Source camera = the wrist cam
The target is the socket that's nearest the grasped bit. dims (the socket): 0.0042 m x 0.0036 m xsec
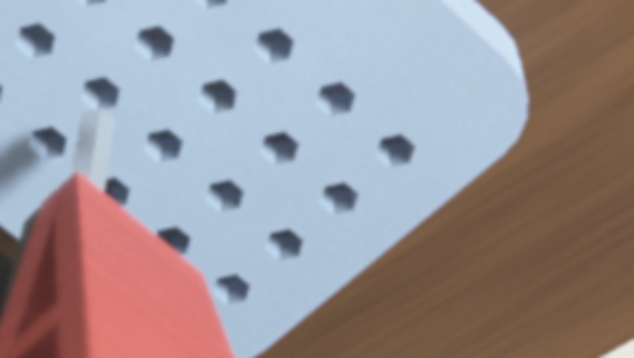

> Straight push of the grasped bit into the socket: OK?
Yes. It's lined up and straight, so slide it straight in.
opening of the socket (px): (100, 94)
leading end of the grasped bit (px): (97, 122)
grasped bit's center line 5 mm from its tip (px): (92, 148)
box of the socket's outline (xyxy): [81, 76, 119, 110]
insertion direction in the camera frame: [0.02, -0.51, 0.86]
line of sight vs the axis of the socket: 30°
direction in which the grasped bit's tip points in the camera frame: [0.02, -0.51, 0.86]
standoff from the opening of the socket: 0.006 m
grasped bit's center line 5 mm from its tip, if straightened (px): (92, 148)
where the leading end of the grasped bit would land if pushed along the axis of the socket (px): (102, 94)
